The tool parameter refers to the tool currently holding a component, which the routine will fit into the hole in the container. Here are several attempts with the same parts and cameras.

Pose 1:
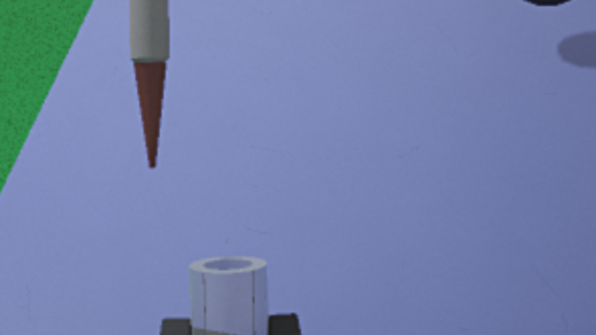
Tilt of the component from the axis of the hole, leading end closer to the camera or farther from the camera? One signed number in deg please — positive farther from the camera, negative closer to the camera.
2.2
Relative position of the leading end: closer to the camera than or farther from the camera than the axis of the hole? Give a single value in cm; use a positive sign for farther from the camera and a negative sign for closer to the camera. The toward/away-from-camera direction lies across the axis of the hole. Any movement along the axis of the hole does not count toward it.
0.52
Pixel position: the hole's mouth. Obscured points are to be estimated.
x=227, y=264
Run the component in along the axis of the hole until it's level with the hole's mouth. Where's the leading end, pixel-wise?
x=155, y=262

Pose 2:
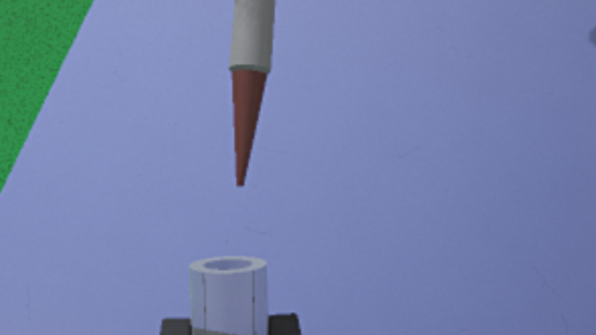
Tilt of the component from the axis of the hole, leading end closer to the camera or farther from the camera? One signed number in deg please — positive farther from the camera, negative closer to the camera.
-12.6
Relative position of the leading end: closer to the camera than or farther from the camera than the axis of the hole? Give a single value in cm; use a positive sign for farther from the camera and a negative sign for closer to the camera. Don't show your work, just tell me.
-1.07
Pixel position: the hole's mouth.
x=227, y=264
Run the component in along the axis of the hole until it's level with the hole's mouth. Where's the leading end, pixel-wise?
x=243, y=274

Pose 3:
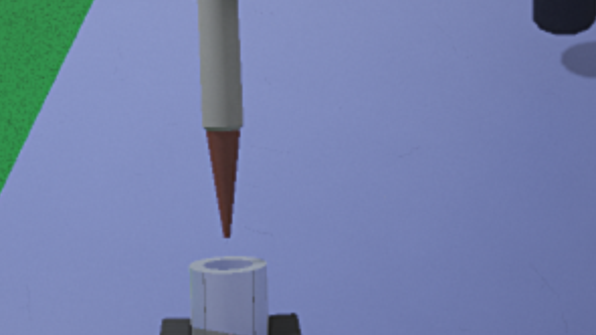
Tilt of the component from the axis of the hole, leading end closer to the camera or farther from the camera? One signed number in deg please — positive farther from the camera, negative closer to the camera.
0.0
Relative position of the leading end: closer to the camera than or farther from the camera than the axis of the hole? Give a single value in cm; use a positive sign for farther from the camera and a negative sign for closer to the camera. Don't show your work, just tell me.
0.00
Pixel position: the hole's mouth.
x=227, y=264
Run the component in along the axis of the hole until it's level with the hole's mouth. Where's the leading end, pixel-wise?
x=227, y=264

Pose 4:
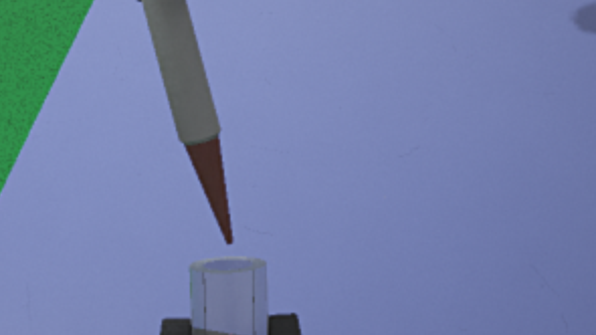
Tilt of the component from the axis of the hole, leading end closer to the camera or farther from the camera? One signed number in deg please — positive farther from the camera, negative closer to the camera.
9.0
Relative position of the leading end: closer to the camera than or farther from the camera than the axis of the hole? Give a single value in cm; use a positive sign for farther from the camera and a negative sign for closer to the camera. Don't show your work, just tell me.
-0.38
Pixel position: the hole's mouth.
x=227, y=264
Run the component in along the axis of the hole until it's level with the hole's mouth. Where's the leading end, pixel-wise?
x=231, y=267

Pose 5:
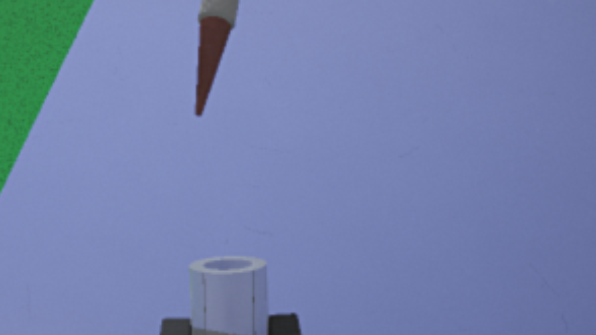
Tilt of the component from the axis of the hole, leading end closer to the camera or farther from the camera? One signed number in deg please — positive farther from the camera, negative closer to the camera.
-28.2
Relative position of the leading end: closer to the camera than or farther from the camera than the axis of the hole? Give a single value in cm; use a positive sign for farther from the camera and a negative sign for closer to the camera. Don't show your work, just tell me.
-0.17
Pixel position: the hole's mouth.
x=227, y=264
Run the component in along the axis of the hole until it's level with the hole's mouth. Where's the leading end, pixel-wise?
x=203, y=267
